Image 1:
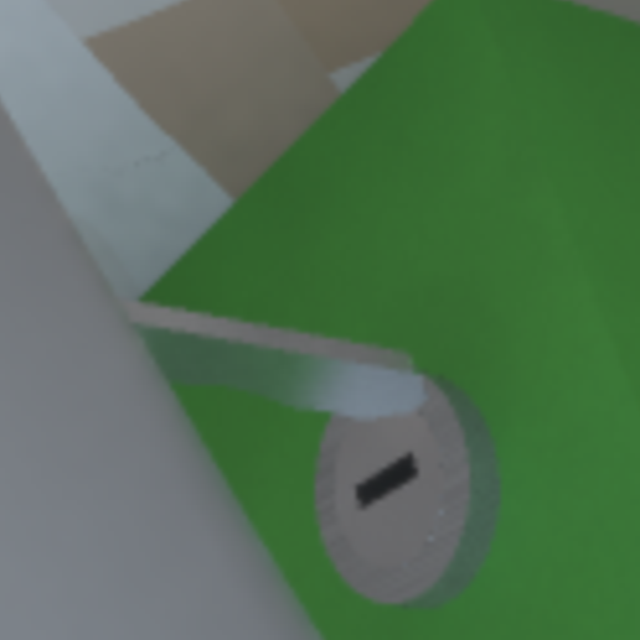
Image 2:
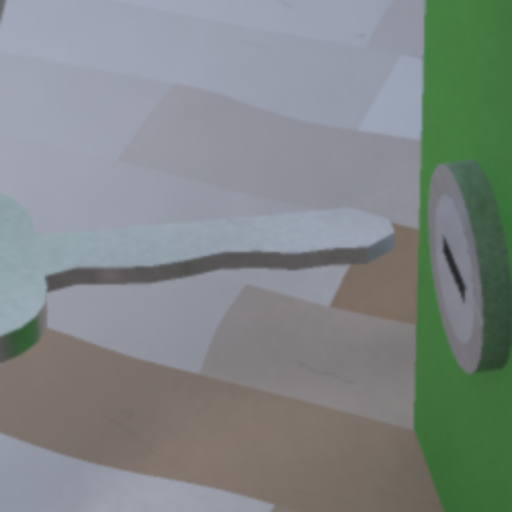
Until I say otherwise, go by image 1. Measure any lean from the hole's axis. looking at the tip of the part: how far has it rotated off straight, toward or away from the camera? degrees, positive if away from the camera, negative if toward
+2°

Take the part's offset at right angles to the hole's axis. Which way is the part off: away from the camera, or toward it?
toward

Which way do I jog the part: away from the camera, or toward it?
away

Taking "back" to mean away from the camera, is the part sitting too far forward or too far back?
too far forward

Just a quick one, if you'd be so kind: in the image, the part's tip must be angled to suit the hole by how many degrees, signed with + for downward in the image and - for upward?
+3°

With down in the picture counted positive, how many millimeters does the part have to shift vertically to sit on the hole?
7.2 mm
